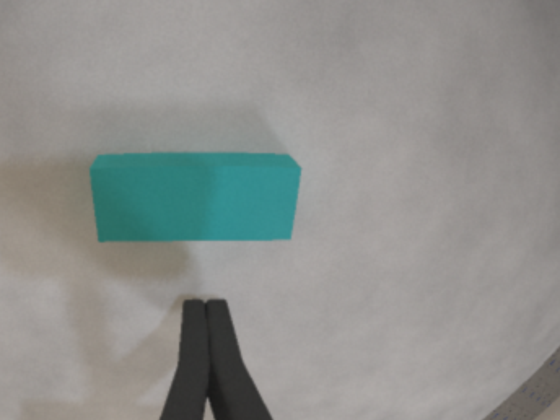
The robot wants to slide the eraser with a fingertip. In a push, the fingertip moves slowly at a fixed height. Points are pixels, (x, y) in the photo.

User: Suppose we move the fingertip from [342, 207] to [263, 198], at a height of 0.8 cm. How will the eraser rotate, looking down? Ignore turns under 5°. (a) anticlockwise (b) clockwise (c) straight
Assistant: c
